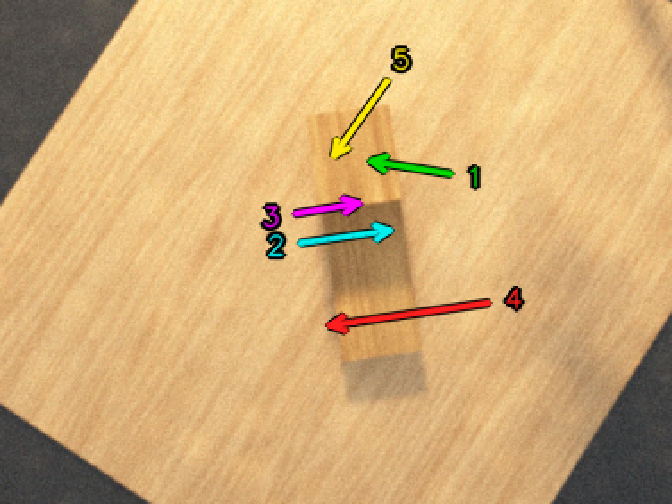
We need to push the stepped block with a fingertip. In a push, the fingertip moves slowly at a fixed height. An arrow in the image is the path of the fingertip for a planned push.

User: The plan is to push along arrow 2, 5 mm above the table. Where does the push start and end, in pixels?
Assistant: From (301, 243) to (389, 230)

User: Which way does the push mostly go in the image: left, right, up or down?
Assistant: right

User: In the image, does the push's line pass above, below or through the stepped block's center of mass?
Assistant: Below it

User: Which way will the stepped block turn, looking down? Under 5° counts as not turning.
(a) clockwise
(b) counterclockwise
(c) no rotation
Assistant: b
